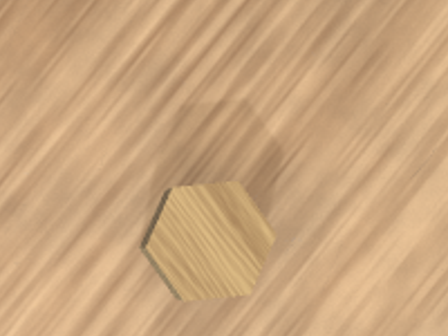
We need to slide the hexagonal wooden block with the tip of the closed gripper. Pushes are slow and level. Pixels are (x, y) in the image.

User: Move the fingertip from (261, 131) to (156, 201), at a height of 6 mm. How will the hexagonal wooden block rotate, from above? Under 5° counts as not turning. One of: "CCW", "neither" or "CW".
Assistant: CCW
